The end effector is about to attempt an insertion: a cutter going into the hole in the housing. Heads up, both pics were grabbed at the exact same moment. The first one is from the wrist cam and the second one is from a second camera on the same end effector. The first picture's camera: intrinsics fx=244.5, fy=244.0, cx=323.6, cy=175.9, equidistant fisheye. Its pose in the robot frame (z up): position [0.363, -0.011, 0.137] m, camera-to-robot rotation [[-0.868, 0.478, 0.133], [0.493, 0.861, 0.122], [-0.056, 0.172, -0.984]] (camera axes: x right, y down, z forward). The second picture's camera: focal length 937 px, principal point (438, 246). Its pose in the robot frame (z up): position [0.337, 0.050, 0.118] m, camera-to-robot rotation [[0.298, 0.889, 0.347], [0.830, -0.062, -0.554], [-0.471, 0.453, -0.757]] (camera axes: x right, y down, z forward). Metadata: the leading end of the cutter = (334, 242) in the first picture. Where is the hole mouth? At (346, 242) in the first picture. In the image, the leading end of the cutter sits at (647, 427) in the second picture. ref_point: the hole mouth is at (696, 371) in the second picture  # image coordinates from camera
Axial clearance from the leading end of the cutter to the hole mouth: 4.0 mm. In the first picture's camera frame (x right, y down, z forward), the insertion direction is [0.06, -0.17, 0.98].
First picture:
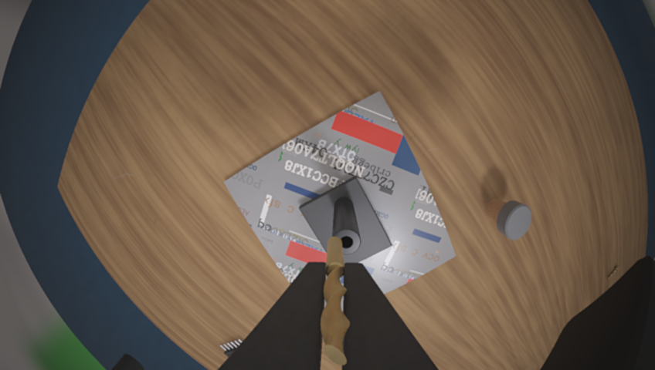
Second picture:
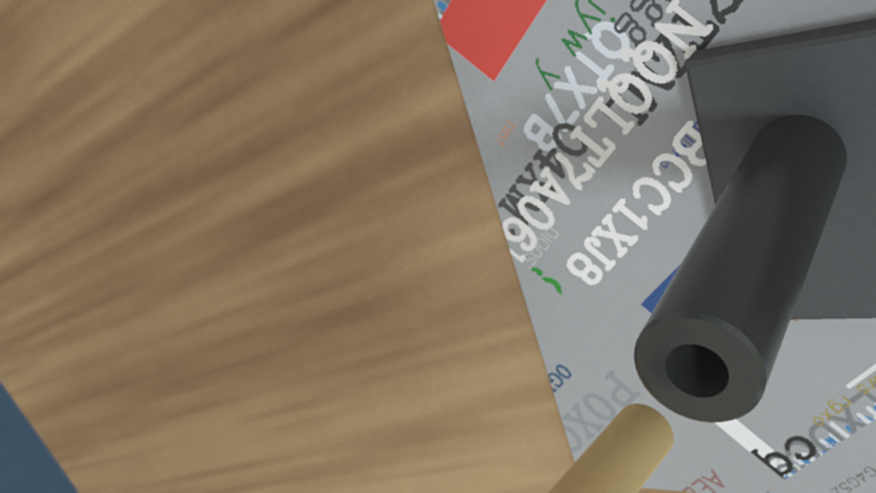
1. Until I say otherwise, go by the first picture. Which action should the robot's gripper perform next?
Tilt the cutter's tail end 8.2° to the far side, pivoting on its leading end. Move the cutter 0.0042 m right and 0.0019 m to the far side. Then push it straight in.
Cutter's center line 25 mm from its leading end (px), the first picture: (335, 271)
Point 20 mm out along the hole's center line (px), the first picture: (348, 270)
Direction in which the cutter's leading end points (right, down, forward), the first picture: [0.04, -0.03, 1.00]
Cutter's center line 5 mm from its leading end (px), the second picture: (620, 460)
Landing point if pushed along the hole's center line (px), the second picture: (662, 398)
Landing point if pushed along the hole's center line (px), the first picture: (335, 238)
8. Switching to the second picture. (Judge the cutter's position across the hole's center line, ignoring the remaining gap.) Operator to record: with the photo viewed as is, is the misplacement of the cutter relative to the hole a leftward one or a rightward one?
Leftward
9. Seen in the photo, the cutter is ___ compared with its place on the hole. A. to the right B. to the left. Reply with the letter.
B
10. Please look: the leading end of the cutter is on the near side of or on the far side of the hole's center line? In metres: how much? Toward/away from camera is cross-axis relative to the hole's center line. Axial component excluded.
Far side, 0.0043 m
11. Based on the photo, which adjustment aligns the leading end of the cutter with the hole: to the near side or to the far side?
Near side
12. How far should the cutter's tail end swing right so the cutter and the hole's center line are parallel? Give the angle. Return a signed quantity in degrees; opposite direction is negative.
8.3
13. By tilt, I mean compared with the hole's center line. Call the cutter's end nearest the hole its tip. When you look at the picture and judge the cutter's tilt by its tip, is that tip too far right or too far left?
The tip is too far right.
